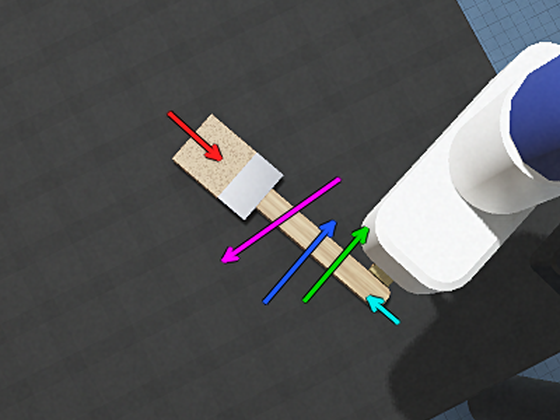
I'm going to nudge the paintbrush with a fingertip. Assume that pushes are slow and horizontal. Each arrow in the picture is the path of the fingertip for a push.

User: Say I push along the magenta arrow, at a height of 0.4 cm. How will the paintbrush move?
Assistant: It slides, and turns clockwise by about 50° (seen from above).
